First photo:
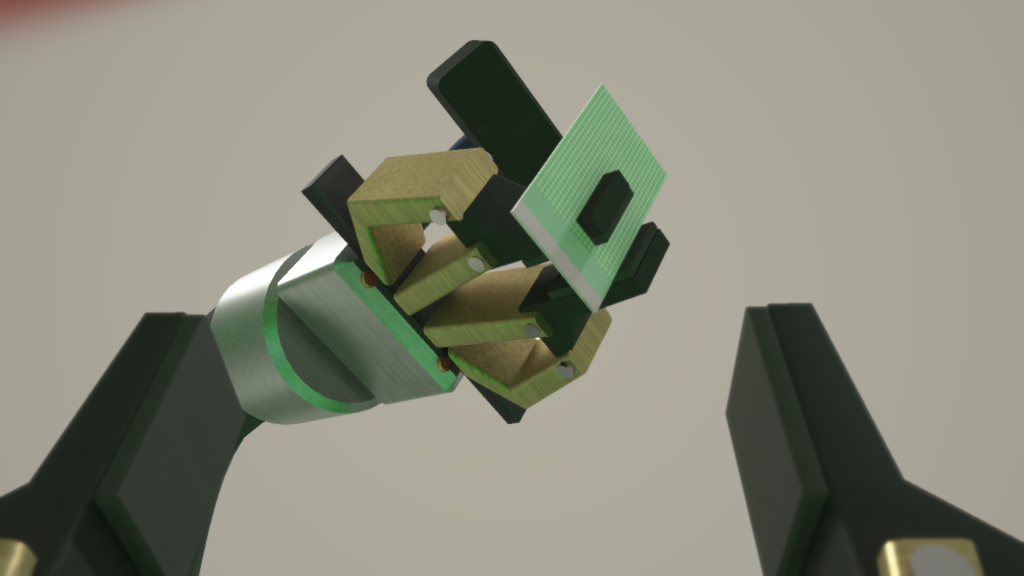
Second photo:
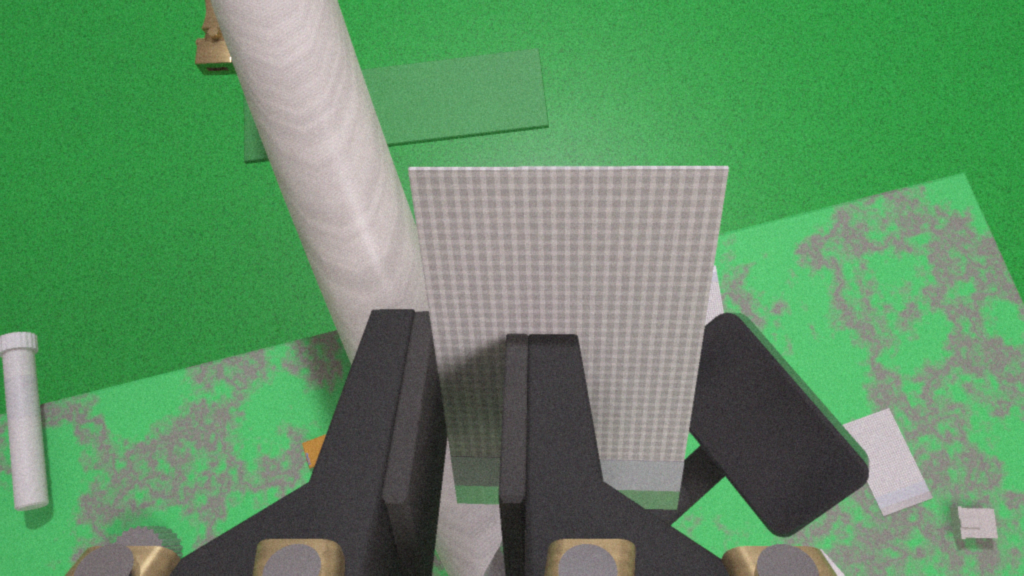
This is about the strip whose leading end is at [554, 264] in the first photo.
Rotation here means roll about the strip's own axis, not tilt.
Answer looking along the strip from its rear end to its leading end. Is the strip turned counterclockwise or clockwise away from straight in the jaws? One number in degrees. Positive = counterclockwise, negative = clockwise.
-2.0

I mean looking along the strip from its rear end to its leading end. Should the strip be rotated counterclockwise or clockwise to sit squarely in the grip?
Counterclockwise
